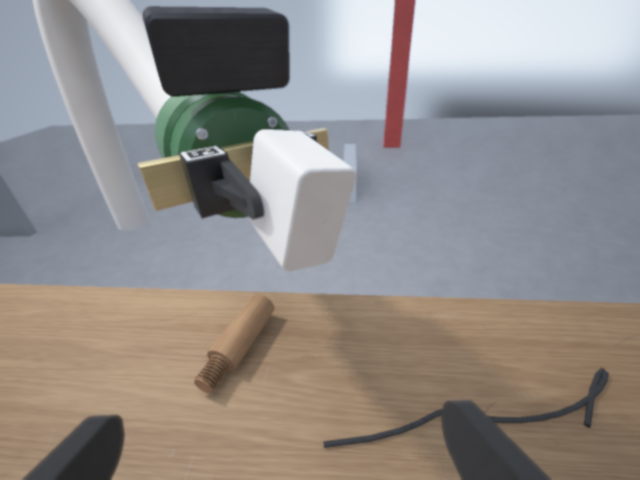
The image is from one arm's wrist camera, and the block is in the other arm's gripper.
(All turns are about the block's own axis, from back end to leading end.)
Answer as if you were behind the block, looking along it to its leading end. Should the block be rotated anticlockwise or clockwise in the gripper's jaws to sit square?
clockwise
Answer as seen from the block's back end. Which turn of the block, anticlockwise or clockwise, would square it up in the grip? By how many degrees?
clockwise, 12°
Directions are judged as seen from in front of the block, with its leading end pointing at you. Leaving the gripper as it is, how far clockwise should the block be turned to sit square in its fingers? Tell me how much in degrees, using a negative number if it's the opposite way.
-12
